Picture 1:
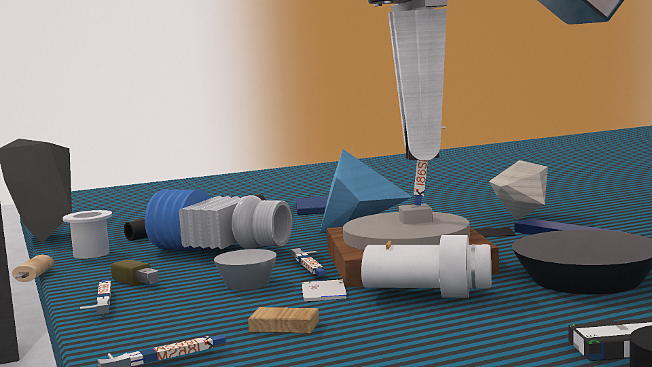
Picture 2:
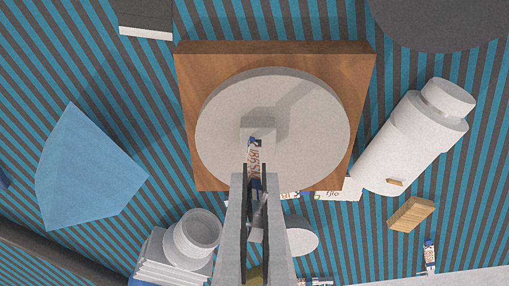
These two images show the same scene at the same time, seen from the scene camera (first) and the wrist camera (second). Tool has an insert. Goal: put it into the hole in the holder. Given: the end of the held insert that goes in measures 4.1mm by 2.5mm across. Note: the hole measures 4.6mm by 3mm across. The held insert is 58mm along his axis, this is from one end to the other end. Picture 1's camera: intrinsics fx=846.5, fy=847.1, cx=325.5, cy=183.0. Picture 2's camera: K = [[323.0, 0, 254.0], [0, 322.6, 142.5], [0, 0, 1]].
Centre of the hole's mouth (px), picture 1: (415, 206)
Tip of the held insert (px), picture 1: (417, 204)
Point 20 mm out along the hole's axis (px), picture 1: (413, 175)
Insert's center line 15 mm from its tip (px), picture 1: (420, 182)
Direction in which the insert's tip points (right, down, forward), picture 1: [-0.08, 0.98, 0.18]
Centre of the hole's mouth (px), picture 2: (258, 143)
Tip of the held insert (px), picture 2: (251, 140)
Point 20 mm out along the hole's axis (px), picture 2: (258, 173)
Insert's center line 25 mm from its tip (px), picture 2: (253, 172)
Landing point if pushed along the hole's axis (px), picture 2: (251, 139)
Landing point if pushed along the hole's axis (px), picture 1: (417, 205)
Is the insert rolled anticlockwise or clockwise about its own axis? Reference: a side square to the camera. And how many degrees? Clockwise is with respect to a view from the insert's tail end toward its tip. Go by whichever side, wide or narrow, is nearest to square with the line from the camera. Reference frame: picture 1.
Unclear from this view: somewhere between 11° clockwise and 61° anticlockwise. A closer look or another angle would help.
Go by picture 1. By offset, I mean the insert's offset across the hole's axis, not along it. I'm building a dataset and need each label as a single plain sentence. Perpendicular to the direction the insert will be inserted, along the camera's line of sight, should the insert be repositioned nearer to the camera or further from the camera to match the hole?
It should be repositioned nearer to the camera.
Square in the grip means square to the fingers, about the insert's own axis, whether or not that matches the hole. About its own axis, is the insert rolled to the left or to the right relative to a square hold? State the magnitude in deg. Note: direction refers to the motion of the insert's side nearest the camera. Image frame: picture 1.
Hard to tell from this view: somewhere between 44° left and 8° left. I'd look again from closer, or from another side.
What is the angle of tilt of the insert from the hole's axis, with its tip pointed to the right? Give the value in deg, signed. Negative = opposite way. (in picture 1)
-8
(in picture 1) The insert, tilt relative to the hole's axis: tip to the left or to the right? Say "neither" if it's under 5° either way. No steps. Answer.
Left
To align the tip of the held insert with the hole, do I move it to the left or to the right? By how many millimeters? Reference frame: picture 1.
2 mm left
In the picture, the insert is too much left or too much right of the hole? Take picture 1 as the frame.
Too much right
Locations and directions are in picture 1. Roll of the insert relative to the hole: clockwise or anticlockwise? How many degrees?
Unclear from this view: probably between 45° clockwise and 10° clockwise. A closer look or another angle would help.
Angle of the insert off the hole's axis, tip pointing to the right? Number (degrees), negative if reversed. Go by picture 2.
-2
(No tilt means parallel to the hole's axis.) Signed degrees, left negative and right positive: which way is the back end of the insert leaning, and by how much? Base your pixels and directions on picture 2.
+2°
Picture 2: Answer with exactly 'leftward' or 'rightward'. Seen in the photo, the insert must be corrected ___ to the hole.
rightward
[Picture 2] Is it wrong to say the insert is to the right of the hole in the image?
Yes
